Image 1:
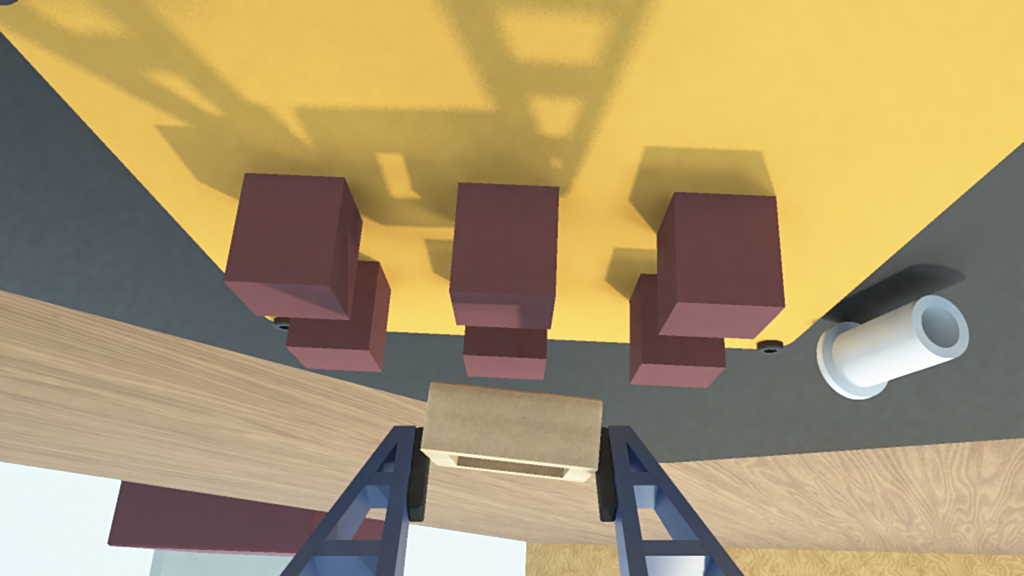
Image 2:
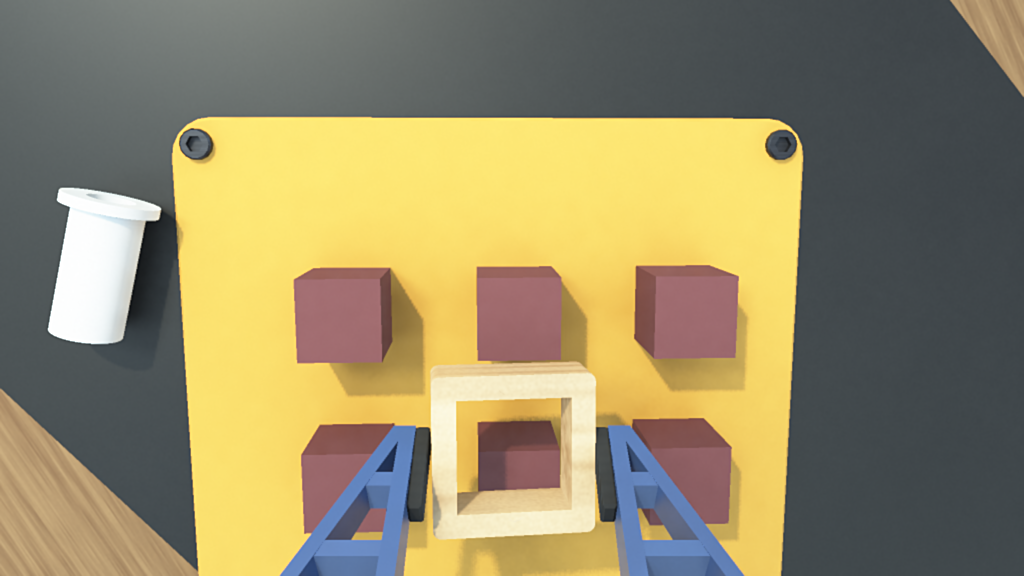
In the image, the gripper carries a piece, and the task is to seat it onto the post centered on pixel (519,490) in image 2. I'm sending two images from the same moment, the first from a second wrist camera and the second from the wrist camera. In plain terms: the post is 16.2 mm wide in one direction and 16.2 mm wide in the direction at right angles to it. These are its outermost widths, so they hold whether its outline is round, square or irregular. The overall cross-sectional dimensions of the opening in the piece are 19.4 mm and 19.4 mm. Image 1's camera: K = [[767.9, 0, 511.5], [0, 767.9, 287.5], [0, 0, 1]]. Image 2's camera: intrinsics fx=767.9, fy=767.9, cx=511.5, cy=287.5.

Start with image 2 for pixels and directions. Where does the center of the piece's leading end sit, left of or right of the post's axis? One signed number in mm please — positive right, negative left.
-0.8

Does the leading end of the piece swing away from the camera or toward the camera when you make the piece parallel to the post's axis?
toward

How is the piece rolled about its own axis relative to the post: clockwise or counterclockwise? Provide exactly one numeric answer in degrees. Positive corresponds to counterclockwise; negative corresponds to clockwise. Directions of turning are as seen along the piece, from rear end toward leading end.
0

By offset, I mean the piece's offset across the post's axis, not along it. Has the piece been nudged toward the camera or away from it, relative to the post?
Toward it

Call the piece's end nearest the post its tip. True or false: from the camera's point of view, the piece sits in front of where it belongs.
True

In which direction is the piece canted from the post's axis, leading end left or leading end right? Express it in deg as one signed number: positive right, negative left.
-4

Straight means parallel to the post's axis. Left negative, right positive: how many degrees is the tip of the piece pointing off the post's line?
-4°
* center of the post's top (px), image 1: x=502, y=311
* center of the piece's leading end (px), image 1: x=516, y=404
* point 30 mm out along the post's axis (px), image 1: x=491, y=504
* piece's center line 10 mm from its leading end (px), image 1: x=509, y=463
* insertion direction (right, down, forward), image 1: [0.05, -0.93, 0.36]
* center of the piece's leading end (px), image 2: x=507, y=438
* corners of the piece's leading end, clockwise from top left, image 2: x=430, y=365, x=582, y=361, x=582, y=508, x=432, y=515
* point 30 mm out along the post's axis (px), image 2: x=530, y=565
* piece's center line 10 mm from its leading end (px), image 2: x=514, y=455
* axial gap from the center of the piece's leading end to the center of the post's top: 11.7 mm
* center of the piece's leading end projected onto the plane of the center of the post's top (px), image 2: x=505, y=417
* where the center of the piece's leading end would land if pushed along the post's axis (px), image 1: x=519, y=340

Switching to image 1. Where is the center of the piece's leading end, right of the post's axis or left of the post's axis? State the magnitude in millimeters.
right, 3.0 mm

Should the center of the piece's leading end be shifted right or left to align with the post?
left

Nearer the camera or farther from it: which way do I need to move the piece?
Nearer the camera.

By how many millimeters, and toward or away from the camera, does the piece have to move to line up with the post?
14.9 mm toward the camera.
